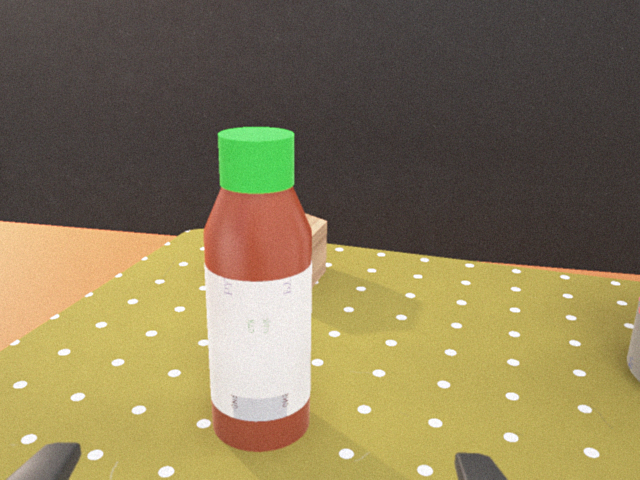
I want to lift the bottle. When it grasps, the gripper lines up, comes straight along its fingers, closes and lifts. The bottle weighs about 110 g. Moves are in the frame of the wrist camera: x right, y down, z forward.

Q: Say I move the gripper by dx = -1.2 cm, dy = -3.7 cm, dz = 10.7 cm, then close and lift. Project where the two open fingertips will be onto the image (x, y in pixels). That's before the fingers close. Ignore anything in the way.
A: (156, 252) and (359, 257)

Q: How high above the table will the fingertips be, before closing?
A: 8.5 cm

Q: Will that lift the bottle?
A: No.

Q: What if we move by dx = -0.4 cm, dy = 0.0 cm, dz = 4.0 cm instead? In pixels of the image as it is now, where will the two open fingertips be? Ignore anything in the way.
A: (121, 399) and (406, 406)

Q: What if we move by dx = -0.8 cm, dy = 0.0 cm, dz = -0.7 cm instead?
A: (24, 462) and (421, 472)

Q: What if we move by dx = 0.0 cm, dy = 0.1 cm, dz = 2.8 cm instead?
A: (124, 414) and (430, 421)

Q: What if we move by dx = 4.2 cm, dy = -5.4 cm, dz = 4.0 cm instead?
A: (297, 194) and (582, 200)

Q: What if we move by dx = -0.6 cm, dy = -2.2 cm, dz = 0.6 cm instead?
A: (63, 337) and (420, 345)

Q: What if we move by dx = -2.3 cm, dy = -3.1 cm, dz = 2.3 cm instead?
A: (19, 286) and (336, 294)

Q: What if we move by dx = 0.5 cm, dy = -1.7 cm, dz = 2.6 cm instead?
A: (141, 345) and (452, 352)
